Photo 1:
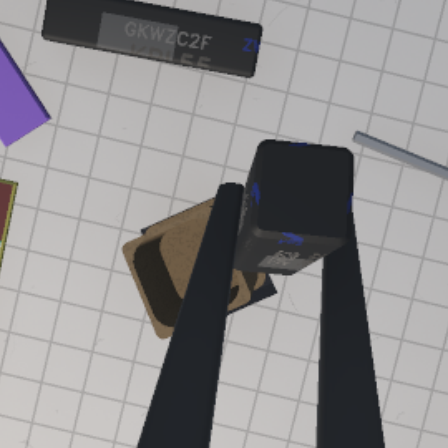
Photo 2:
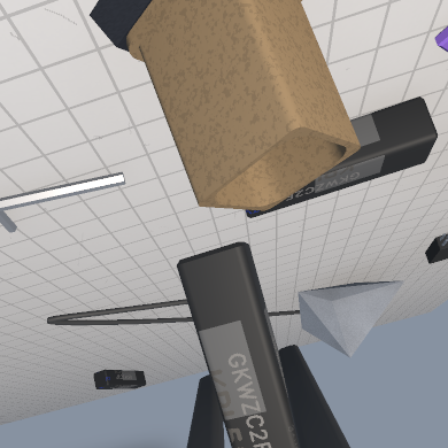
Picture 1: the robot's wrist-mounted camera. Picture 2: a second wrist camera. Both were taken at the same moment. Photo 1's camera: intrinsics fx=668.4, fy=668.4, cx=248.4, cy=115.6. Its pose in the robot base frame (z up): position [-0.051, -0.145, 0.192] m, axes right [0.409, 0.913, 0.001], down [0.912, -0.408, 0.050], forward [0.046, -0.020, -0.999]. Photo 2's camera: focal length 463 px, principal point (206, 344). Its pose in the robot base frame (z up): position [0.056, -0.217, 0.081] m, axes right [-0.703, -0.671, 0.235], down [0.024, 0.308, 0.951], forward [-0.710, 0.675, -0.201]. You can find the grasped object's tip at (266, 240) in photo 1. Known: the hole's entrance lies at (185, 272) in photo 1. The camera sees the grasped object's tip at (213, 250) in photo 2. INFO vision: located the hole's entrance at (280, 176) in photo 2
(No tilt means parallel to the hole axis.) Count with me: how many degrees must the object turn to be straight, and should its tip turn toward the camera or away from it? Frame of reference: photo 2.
13 degrees, away from the camera.
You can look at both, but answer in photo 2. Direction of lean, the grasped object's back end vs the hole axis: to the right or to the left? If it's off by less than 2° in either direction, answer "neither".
left
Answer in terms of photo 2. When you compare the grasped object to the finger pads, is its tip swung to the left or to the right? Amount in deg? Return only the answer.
right, 6°
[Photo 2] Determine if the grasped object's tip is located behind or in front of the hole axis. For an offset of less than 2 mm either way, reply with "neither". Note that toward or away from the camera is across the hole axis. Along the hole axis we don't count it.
behind
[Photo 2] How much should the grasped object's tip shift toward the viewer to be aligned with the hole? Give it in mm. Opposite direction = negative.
11
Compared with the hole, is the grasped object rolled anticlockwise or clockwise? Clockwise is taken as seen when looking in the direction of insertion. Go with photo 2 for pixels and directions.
clockwise
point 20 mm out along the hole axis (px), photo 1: (170, 285)
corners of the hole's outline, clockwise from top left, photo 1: (126, 248), (209, 211), (246, 297), (161, 334)
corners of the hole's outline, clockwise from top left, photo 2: (203, 203), (296, 131), (355, 149), (268, 207)
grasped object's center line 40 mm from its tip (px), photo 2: (262, 419)
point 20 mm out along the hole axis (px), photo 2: (318, 274)
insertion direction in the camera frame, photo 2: [-0.35, -0.93, 0.08]
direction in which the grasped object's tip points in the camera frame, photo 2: [-0.28, -0.95, -0.16]
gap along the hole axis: 5 mm
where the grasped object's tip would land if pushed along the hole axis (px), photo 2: (204, 228)
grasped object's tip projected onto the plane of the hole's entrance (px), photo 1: (266, 238)
